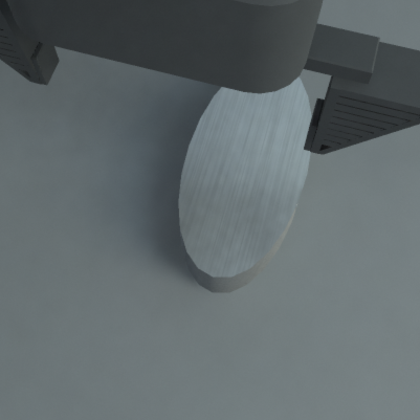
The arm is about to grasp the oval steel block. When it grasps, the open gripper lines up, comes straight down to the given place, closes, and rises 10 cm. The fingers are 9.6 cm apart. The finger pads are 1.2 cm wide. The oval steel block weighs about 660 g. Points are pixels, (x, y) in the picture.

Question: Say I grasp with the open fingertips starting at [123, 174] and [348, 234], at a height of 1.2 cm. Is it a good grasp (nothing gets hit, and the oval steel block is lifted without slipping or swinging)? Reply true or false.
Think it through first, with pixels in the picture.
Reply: Way in: clear.
The fingers overlap it by 0.8 cm from their tips.
Width at the pads: 4.8 cm
Once gripped, the pads press on it head-on.
Weight: about 660 g
Center of mass: [246, 171], 1.7 cm horizontally from the middle of where it's gripped
The pads can hold that.
Answer: true
